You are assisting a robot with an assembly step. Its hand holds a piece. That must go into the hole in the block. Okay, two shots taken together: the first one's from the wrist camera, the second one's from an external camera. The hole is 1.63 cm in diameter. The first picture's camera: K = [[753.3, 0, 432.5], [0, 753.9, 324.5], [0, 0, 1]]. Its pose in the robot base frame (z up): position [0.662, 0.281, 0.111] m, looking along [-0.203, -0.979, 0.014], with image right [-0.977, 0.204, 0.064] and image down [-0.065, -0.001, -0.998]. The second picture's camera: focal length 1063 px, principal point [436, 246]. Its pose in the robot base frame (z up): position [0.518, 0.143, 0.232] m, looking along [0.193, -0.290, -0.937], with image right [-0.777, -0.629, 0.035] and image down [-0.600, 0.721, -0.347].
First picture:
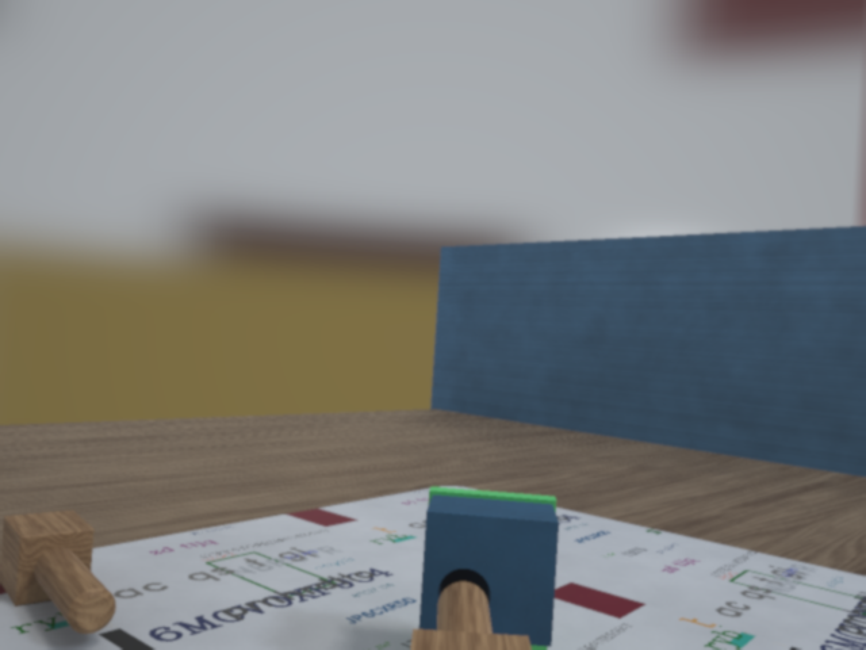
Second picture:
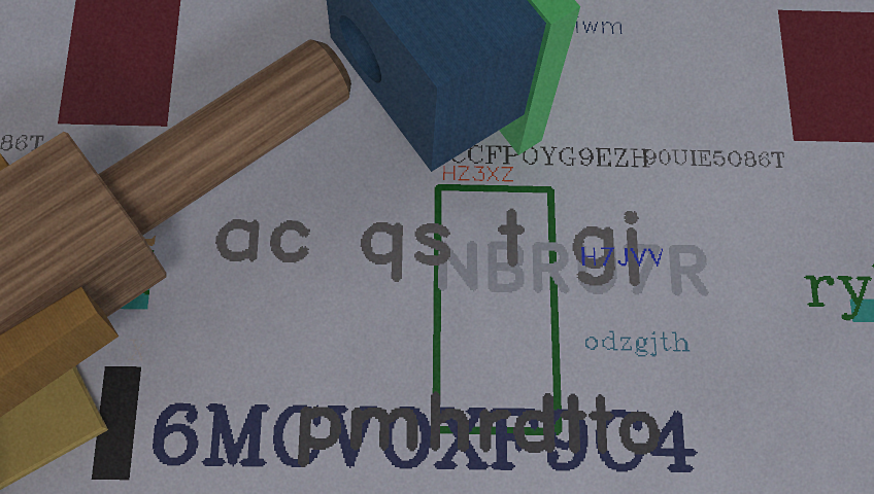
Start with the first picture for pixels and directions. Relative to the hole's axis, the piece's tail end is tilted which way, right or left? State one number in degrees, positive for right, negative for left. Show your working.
Leading end at [462, 604]
20 mm back along its center line: [464, 630]
If it were straight, that would be at [460, 630]
The difference has a component of 4.2 px right
At about 3.69 px/mm, that's 4.2 / 3.69 = 1.1 mm
Its tail end leans asin(1.1 / 20) = 3° that way, so its leading end points left
Answer: 3

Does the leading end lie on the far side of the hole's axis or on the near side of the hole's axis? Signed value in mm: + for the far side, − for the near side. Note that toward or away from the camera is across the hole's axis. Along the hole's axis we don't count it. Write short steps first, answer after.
The first picture: leading end at [462, 604], hole at [464, 594]
The second picture: leading end at [335, 65], hole at [360, 49]
Let g be the gap along the axis, d the offset away from the first picture's camera, and s the offset to the right in the first picture
s ≈ -0.1 mm
In the first picture it looks 2.7 mm out along the axis: 0.32 g + 0.95 d = 2.7
In the second picture it looks 6.2 mm out along the axis: 0.97 g + 0.23 d - 0.11 s = 6.2
Solving: g = 6.2 mm, d = 0.8 mm
Answer: 0.8
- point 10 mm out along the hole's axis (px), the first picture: [462, 606]
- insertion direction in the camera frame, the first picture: [0.08, 0.02, 1.00]
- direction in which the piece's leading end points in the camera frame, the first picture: [0.02, 0.01, 1.00]
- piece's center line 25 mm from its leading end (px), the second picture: [238, 128]
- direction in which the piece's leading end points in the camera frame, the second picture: [0.79, -0.57, 0.24]
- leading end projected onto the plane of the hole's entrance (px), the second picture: [360, 51]
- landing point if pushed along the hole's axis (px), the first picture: [463, 597]
